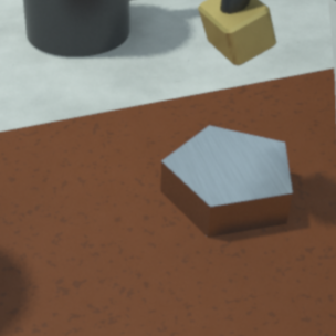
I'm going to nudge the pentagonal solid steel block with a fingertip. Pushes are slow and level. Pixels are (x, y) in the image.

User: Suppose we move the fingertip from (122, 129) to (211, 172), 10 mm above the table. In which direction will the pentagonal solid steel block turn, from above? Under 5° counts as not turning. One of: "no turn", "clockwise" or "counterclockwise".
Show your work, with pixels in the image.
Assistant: In the image, it goes mostly right.
The center of mass is at (229, 179).
The push's line passes through the center of mass.
Pushing right, through the center of mass, slides it with almost no turn.
Answer: no turn
